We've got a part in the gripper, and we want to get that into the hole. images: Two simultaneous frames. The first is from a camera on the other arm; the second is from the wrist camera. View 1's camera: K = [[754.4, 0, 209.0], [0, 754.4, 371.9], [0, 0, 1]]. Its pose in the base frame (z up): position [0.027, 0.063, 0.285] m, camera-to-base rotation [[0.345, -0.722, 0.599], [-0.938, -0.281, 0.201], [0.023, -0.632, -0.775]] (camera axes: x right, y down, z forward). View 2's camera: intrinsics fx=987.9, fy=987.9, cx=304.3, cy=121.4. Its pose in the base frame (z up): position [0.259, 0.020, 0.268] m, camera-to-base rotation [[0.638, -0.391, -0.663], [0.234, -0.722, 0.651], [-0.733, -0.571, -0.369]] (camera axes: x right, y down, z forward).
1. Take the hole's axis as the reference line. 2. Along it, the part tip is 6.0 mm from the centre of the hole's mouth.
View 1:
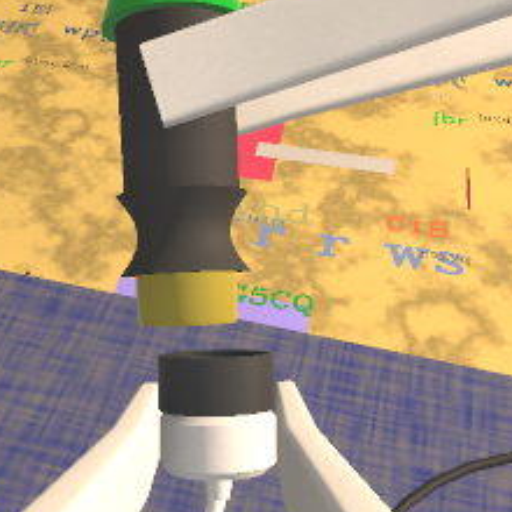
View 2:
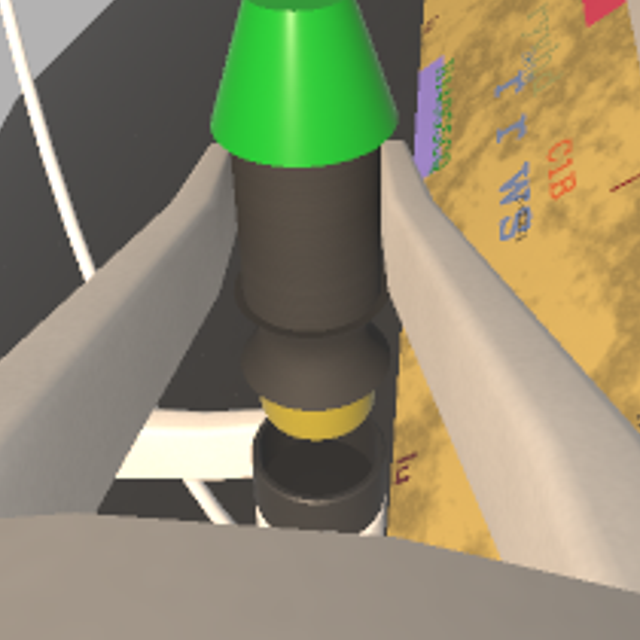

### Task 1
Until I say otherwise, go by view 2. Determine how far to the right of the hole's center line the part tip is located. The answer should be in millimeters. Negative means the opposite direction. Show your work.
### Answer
Leading end at [317, 398], hole at [318, 446]
Gap along the axis ≈ 6.0 mm
Pushed straight in, it lands at [318, 422]
Its miss has a component of 1.2 px to the right
Scale that way ≈ 5.56 px/mm
Offset = 1.2 / 5.56 = 0.2 mm
=> +0.2
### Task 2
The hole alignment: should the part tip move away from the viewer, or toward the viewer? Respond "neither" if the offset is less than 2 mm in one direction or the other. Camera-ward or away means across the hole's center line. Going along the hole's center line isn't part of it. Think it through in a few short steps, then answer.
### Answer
View 2: leading end at [317, 398], hole at [318, 446]
View 1: leading end at [188, 324], hole at [215, 353]
Let g be the gap along the axis, d the offset away from view 2's camera, and s the offset to the right in view 2
s ≈ 0.2 mm
In view 2 it looks 8.1 mm out along the axis: 0.66 g + 0.75 d = 8.1
In view 1 it looks 6.0 mm out along the axis: 1.0 g + 0.07 s = 6.0
Solving: g = 6.0 mm, d = 5.5 mm
=> toward
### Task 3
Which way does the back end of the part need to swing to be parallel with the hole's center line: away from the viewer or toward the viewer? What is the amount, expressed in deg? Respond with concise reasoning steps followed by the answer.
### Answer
If it were straight, the part would be seen about 44° from end-on
It's seen about 45° from end-on
Its back end leans 45 - 44 = 1° away from the viewer, so its leading end points toward the viewer
=> 1 degree toward
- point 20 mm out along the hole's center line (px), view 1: [213, 254]
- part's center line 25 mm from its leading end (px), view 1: [182, 198]
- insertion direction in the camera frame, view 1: [0.02, 1.00, 0.10]
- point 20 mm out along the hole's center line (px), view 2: [315, 363]
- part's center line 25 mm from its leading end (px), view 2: [312, 288]
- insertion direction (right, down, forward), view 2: [0.03, 0.86, 0.51]
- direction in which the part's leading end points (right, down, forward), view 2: [0.04, 0.87, 0.49]
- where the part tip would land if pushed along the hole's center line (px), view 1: [189, 353]
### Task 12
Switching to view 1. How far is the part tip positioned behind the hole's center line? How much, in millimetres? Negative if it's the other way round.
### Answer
+0.1
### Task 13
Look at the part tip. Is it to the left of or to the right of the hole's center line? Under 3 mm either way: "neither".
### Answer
left
